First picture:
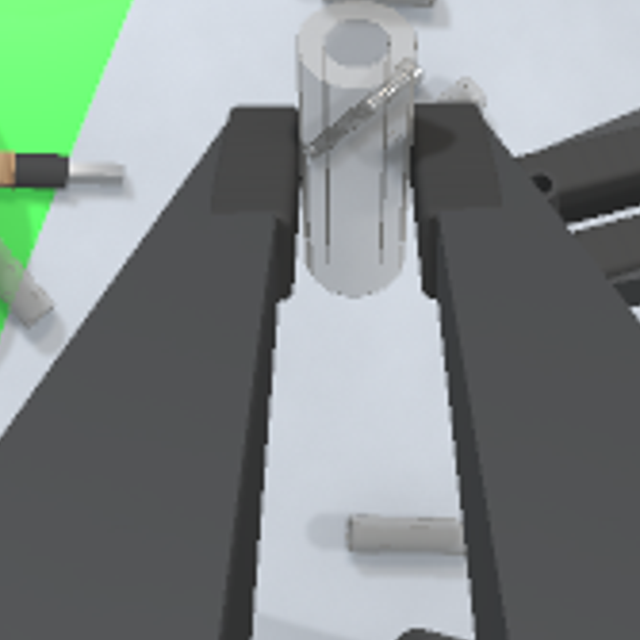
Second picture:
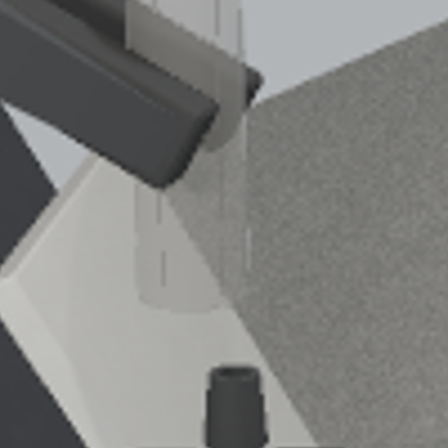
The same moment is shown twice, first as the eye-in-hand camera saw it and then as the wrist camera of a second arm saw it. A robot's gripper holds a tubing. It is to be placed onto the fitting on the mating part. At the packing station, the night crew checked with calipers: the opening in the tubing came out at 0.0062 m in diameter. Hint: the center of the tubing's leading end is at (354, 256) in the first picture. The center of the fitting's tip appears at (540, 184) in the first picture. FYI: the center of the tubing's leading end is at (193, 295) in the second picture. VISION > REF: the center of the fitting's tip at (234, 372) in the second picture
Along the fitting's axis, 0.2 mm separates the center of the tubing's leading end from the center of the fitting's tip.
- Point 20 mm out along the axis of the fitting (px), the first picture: (557, 72)
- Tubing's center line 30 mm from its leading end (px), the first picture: (356, 82)
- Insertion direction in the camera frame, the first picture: [0.02, 0.68, 0.73]
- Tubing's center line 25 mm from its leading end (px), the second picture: (186, 51)
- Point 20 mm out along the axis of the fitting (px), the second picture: (230, 147)
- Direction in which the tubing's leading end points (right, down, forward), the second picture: [0.02, 0.94, 0.33]
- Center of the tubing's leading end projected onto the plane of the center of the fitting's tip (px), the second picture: (193, 297)
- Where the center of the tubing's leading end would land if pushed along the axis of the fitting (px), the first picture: (354, 257)
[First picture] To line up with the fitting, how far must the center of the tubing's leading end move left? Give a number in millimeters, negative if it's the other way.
-21
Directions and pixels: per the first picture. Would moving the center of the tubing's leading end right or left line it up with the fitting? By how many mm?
Right, 21 mm
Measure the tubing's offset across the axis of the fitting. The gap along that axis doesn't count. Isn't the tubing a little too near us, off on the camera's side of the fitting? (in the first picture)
Yes
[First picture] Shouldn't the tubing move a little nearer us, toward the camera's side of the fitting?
No
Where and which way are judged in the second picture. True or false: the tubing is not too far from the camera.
False
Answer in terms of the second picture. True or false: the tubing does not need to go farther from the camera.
True
